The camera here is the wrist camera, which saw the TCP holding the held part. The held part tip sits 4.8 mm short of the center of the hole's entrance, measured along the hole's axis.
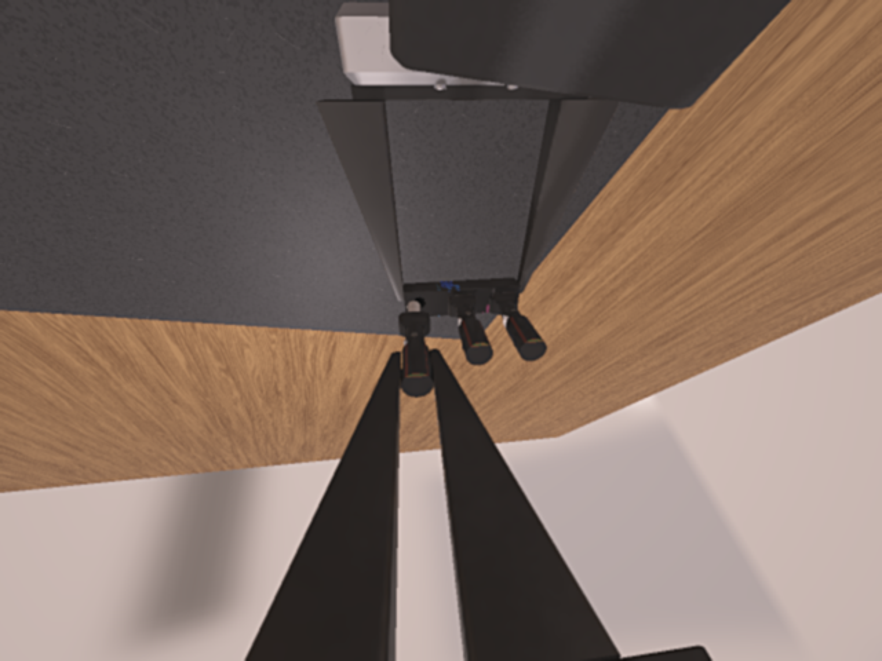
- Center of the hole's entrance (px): [419, 302]
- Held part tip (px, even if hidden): [413, 306]
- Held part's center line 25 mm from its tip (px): [414, 323]
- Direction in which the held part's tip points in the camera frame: [-0.10, -0.53, 0.84]
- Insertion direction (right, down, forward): [-0.10, -0.53, 0.84]
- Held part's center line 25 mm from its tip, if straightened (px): [414, 323]
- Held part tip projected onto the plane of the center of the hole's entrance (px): [413, 303]
